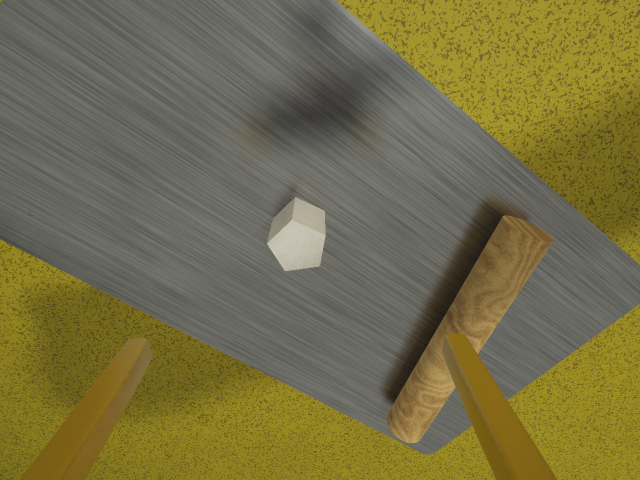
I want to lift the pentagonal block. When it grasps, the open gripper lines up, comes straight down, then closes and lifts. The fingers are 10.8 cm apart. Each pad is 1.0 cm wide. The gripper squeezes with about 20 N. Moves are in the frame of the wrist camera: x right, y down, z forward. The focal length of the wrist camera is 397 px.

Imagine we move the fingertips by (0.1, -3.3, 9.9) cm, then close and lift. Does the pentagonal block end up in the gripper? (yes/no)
yes

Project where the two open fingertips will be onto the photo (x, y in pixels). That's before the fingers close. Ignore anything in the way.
(220, 250) and (395, 248)

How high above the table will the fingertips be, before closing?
2.7 cm

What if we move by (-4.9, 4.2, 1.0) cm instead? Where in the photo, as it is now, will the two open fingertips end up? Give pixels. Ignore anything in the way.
(38, 447) and (311, 444)

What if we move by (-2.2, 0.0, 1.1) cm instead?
(106, 340) and (378, 337)

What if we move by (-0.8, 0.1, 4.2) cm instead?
(170, 326) and (398, 323)
